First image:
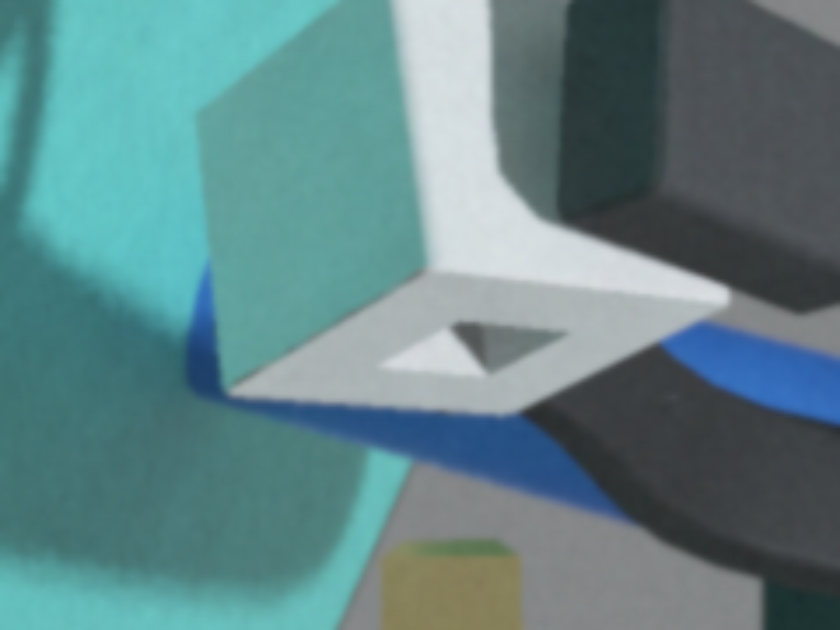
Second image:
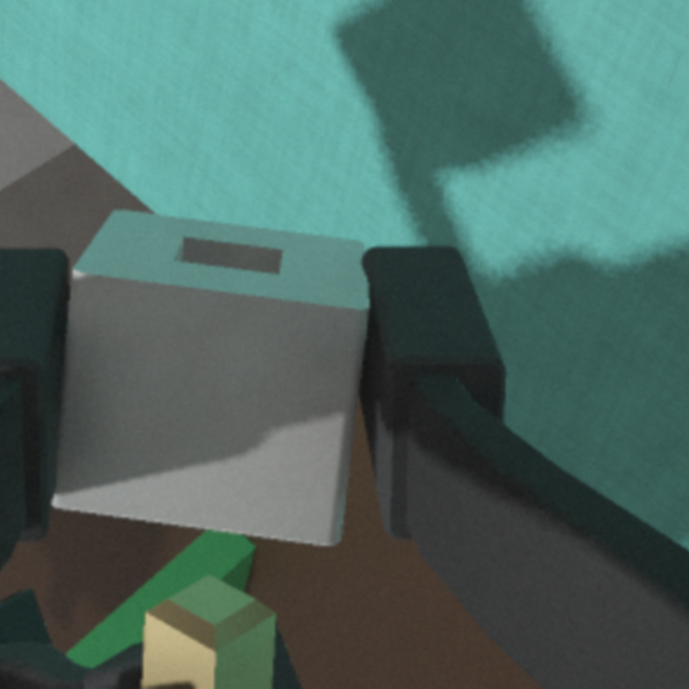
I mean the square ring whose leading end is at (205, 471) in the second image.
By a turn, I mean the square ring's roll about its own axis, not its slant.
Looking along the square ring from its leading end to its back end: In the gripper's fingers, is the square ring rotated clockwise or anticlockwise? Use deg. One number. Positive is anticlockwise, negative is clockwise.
5
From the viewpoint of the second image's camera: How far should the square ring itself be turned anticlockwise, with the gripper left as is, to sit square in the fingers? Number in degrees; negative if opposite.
5
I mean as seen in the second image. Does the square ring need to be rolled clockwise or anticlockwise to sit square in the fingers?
Anticlockwise
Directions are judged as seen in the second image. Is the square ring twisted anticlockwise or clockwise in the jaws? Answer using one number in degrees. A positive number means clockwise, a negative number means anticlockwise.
5
